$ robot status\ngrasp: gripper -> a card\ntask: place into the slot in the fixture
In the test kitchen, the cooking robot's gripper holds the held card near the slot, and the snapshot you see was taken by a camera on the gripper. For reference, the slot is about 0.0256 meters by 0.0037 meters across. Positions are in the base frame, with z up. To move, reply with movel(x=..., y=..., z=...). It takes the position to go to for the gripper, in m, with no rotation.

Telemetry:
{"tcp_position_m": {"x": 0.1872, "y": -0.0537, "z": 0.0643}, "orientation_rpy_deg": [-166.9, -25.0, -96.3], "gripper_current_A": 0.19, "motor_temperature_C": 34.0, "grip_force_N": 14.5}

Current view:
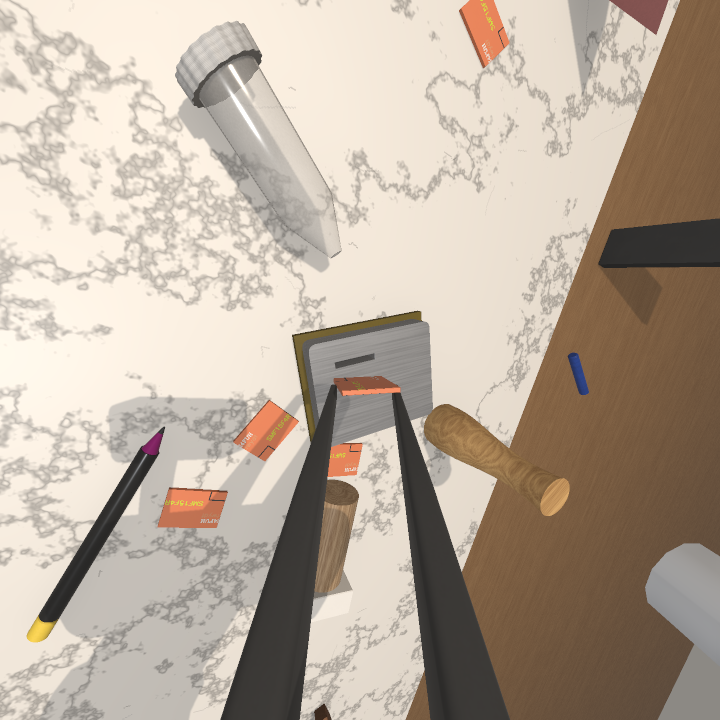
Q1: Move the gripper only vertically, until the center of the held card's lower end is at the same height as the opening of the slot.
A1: movel(x=0.1872, y=-0.0537, z=0.0335)
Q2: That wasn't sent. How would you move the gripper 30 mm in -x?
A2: movel(x=0.1572, y=-0.0537, z=0.0643)
